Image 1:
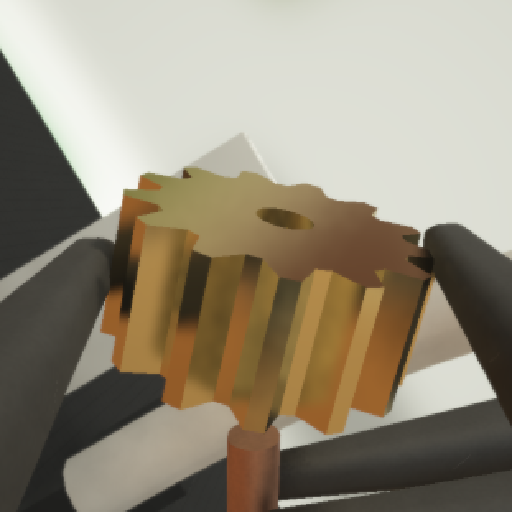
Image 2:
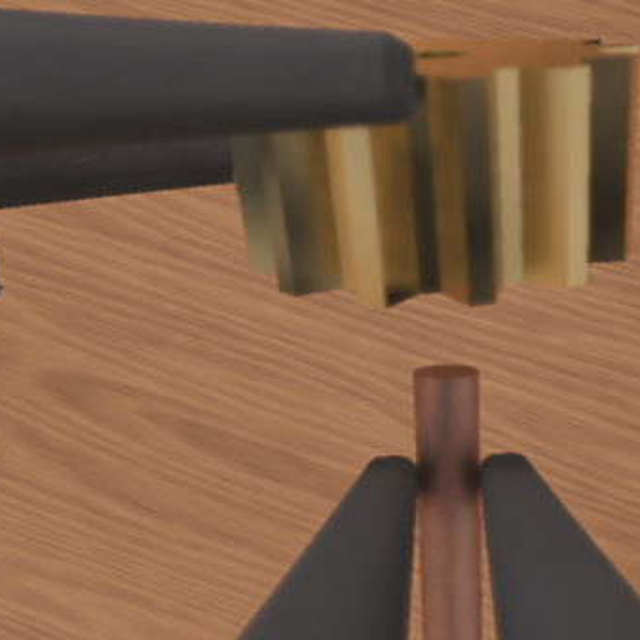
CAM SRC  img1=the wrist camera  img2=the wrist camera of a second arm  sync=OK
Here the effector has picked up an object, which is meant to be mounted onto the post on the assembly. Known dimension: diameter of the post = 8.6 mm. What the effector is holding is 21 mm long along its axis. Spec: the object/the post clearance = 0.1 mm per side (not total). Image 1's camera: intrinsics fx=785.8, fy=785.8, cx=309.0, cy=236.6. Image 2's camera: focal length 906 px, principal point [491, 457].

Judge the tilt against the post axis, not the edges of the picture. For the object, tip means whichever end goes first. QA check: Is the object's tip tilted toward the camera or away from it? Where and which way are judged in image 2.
The tip is tilted 11° away from the camera.
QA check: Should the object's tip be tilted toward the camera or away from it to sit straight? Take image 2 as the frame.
The tip should be tilted 11° toward the camera.
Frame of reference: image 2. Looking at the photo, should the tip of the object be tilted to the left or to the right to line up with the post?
To the left.
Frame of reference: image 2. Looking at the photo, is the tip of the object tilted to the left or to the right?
To the right.
